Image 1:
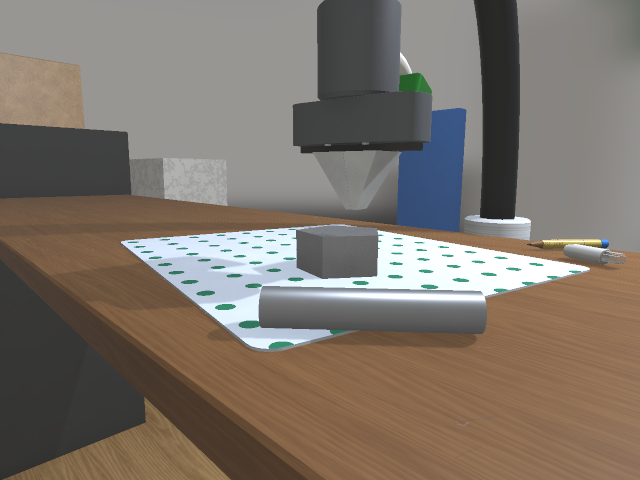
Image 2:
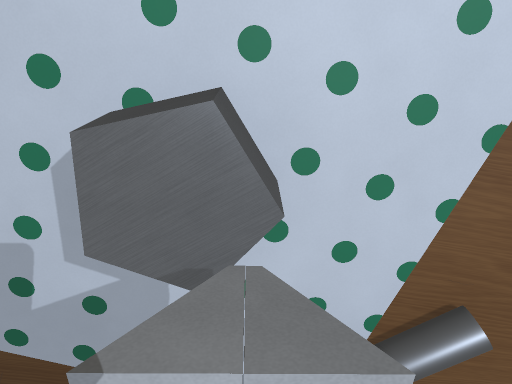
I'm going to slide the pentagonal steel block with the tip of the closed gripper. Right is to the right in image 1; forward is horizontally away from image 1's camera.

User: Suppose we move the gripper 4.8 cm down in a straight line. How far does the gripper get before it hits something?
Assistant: About 2.2 cm
